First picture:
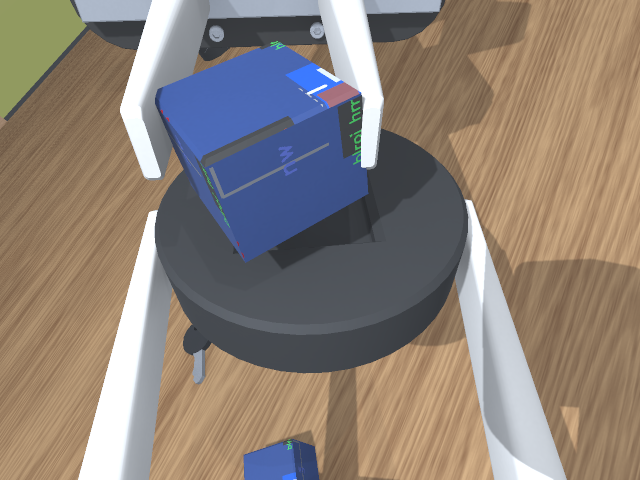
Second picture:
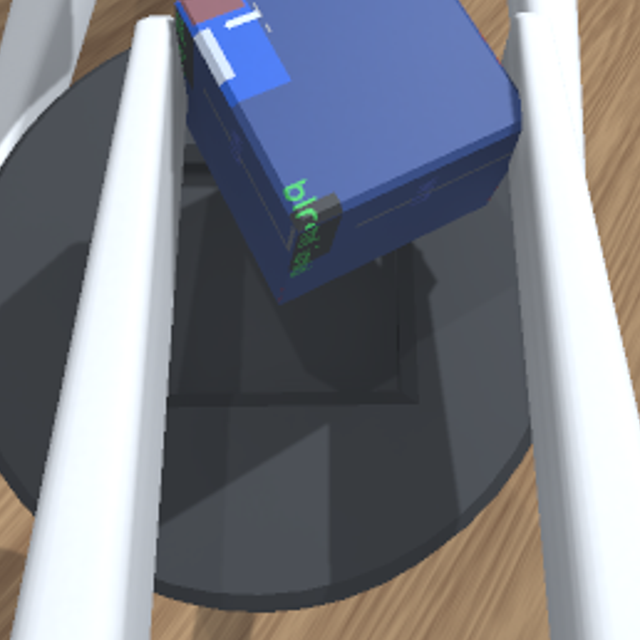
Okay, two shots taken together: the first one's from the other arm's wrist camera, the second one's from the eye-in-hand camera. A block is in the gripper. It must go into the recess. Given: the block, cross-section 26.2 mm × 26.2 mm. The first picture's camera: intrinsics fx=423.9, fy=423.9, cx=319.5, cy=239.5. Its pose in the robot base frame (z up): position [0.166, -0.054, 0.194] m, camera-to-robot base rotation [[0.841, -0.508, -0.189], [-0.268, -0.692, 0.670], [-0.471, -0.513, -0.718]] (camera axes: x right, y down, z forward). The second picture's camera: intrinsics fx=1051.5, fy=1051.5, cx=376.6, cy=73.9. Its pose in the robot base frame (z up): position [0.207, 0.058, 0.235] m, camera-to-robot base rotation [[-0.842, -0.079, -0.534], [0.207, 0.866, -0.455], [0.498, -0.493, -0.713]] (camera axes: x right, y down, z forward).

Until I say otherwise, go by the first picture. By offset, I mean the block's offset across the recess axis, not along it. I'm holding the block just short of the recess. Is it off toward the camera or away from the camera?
It's off toward the camera.
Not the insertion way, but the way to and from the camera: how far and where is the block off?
9.4 mm too close to the camera
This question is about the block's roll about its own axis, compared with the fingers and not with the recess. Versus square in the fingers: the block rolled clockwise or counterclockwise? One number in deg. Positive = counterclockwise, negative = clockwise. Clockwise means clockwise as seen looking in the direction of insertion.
28
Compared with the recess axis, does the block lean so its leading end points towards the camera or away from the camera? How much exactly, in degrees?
Away, 1°
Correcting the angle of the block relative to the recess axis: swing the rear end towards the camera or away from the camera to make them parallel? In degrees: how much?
Away, 1°
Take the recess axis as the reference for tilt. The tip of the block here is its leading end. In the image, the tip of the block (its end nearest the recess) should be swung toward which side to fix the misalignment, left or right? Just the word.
left
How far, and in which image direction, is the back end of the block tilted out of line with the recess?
6° to the left
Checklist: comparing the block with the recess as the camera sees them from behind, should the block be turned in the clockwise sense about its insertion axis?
Yes
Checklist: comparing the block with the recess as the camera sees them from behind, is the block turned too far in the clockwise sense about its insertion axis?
No
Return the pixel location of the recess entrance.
x=305, y=197
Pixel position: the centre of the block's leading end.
x=276, y=192
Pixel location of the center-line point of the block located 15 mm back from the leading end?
x=257, y=127
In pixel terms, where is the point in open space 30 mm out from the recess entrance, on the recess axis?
x=296, y=71
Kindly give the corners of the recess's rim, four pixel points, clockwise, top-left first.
x=246, y=165, x=356, y=157, x=376, y=235, x=242, y=246
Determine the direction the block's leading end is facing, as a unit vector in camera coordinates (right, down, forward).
[0.13, 0.66, 0.74]
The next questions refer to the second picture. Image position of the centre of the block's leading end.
x=329, y=156
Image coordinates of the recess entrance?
x=278, y=266
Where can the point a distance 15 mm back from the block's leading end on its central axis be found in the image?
x=347, y=93
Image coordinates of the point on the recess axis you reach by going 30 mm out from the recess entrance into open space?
x=268, y=165
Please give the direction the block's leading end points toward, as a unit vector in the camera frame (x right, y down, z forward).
[-0.16, 0.49, 0.85]
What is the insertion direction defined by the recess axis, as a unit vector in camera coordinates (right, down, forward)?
[-0.05, 0.47, 0.88]
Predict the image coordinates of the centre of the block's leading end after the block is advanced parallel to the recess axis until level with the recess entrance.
x=329, y=190
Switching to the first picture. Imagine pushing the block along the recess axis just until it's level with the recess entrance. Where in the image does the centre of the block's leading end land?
x=280, y=228
